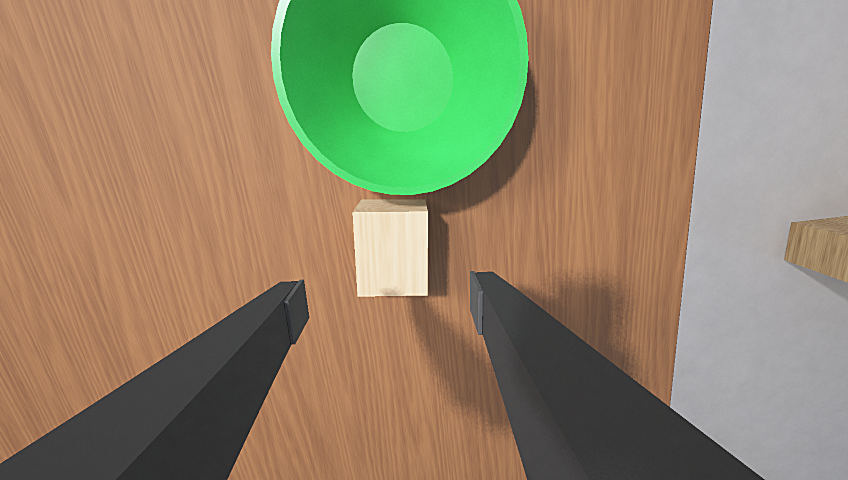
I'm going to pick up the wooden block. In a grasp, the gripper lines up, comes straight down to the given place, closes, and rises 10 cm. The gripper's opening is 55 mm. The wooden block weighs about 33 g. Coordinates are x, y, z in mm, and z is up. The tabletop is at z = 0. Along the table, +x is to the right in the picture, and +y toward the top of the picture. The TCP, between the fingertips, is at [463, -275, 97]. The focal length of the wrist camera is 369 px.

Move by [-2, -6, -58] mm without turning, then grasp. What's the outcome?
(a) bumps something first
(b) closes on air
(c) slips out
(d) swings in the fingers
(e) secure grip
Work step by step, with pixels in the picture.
Open fingertips: [336, 257] and [447, 252]
Their height above the table: 38 mm
Way in: clear.
Between the pads: nothing. They close 5 mm short of it.
Answer: b

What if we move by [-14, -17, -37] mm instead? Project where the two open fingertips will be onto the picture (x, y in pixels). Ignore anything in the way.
[301, 297] and [424, 291]

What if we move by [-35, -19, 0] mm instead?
[210, 348] and [368, 340]

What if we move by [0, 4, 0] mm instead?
[306, 287] and [470, 279]

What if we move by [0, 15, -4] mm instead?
[306, 251] and [469, 244]
